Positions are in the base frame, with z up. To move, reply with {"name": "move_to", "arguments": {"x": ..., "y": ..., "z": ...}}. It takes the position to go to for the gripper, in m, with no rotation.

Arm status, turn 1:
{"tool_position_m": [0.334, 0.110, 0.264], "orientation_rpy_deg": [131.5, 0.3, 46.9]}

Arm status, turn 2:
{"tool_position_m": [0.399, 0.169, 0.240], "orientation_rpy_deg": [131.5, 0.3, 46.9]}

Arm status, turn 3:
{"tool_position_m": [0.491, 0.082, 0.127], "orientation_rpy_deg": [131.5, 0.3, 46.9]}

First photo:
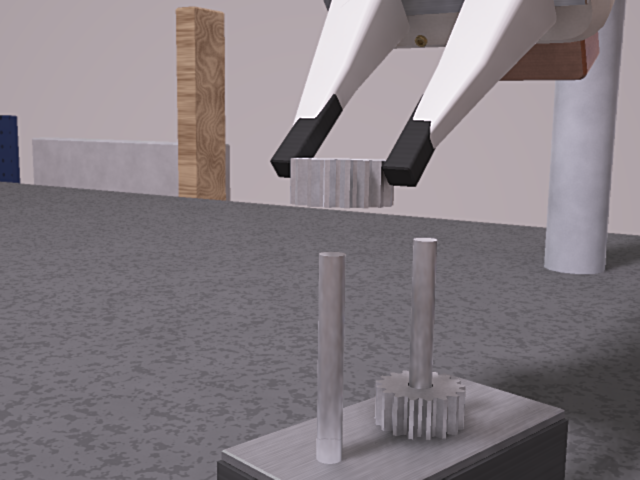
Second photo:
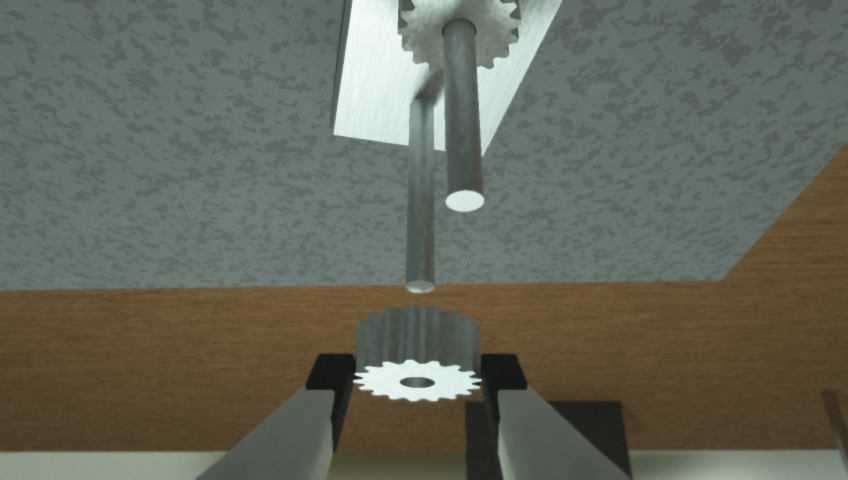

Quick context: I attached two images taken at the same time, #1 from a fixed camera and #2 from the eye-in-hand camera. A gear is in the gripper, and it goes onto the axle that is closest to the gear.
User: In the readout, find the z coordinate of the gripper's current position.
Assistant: 0.127 m

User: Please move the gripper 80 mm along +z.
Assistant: {"name": "move_to", "arguments": {"x": 0.491, "y": 0.082, "z": 0.207}}

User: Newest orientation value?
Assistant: [131.5, 0.3, 46.9]
